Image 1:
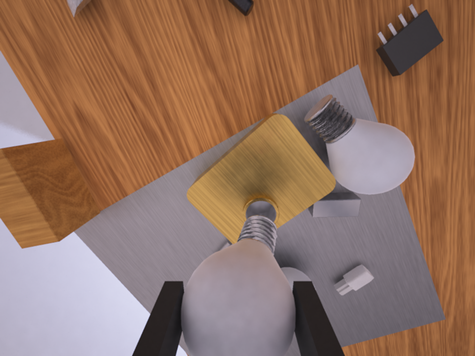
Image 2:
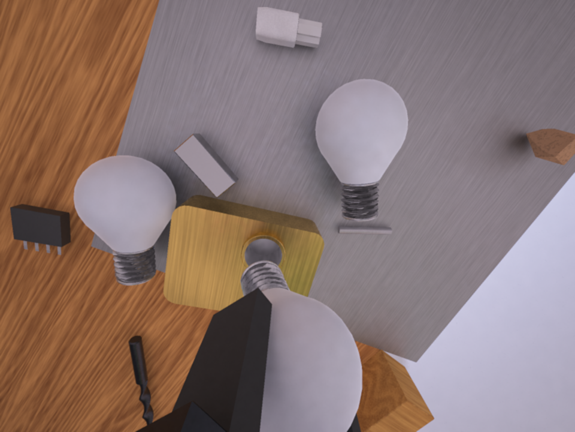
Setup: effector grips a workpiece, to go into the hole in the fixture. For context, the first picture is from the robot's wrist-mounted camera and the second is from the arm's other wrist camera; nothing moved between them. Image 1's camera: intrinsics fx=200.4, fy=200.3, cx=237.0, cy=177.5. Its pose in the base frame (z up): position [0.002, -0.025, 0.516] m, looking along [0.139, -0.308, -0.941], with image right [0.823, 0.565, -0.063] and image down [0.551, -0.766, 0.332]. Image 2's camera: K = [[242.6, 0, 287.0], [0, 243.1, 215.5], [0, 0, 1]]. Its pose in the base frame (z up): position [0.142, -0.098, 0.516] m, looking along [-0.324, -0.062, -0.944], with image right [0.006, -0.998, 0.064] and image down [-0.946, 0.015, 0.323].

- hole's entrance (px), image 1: [260, 214]
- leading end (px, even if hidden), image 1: [260, 228]
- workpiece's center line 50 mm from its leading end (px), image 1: [242, 289]
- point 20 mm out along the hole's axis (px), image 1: [262, 227]
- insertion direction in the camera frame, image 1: [0.06, -0.33, 0.94]
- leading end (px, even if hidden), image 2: [260, 276]
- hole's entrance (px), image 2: [263, 255]
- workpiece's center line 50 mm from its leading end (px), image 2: [285, 347]
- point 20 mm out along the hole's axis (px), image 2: [262, 271]
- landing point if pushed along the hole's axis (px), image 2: [262, 258]
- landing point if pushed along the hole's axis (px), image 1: [259, 212]

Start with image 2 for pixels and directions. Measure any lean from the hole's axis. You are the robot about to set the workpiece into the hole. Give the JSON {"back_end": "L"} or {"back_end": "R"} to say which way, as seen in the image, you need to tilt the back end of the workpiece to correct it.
{"back_end": "L"}

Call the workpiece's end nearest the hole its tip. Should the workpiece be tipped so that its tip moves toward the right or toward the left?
Its tip should move toward the right.

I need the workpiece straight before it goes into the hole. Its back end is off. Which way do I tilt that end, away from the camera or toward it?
Toward the camera.

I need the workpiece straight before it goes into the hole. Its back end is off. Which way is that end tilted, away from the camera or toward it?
Away from the camera.

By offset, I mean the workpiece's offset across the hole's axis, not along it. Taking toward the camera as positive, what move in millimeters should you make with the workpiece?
2.2 mm

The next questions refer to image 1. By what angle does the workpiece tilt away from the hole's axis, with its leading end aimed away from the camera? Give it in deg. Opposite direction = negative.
-7
